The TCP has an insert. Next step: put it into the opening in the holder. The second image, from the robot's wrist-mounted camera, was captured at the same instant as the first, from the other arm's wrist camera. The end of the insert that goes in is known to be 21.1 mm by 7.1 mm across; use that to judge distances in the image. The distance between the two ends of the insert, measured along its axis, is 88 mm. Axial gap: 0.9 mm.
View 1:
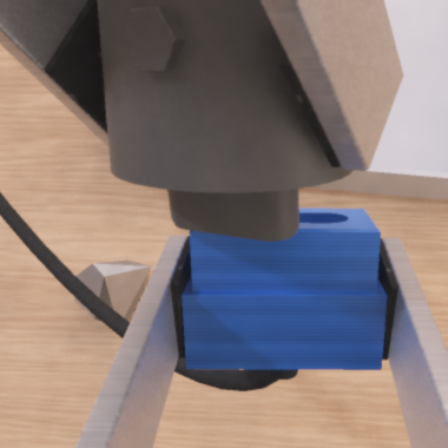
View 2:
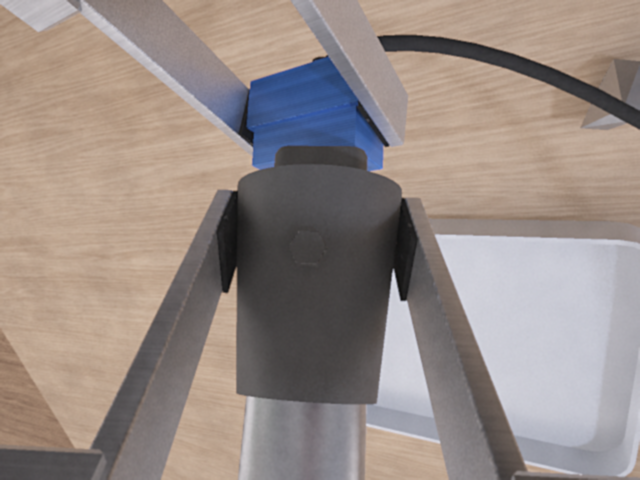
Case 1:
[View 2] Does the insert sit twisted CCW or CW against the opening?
It sits twisted 26° CW.
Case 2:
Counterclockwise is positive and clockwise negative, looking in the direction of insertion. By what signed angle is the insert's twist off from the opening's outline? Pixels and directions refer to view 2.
-26°
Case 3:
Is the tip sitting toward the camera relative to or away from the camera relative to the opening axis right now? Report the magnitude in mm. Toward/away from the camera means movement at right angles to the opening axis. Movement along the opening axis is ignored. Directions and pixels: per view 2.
Toward, 13.1 mm
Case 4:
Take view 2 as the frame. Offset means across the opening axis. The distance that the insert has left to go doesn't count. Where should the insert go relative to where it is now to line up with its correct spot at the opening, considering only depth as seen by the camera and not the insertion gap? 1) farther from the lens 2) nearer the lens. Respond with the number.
1
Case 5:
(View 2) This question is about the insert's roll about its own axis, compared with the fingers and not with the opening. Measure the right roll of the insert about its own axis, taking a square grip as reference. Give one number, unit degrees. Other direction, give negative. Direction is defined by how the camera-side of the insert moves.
-5
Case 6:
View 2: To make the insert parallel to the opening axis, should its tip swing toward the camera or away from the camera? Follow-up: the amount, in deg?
Toward, 6°
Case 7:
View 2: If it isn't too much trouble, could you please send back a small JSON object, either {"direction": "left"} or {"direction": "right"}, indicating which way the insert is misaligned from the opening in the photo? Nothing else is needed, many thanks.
{"direction": "right"}
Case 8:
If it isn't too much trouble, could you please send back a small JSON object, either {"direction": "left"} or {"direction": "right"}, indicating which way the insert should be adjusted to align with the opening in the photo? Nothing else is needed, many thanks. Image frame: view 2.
{"direction": "left"}
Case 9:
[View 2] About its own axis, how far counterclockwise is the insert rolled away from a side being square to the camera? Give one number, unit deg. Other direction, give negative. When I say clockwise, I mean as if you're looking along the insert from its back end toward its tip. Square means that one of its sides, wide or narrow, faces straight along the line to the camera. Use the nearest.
6
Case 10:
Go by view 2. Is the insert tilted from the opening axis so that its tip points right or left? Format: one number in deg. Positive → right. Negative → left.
1
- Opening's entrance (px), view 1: [284, 217]
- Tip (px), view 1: [233, 227]
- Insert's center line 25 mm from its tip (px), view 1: [219, 45]
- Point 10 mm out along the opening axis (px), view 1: [285, 157]
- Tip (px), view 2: [321, 153]
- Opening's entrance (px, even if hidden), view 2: [316, 168]
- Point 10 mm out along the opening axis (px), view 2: [314, 206]
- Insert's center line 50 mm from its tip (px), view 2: [306, 385]
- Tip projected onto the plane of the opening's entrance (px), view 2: [321, 149]
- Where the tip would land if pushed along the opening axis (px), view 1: [233, 233]
